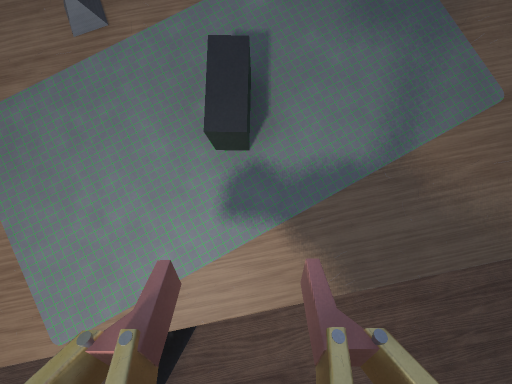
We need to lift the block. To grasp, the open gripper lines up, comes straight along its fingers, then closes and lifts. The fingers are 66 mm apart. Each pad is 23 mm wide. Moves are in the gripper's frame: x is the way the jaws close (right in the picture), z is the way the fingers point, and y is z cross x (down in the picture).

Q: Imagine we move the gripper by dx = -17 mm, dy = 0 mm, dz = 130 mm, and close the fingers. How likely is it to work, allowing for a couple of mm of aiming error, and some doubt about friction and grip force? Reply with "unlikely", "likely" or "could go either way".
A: could go either way

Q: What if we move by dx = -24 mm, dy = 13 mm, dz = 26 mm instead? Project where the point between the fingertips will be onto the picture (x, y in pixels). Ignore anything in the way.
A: [206, 246]

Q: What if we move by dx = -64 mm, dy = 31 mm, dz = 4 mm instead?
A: [141, 295]

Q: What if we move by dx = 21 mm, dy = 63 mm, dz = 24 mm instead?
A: [273, 286]

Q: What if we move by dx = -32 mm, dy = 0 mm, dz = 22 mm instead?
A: [188, 239]
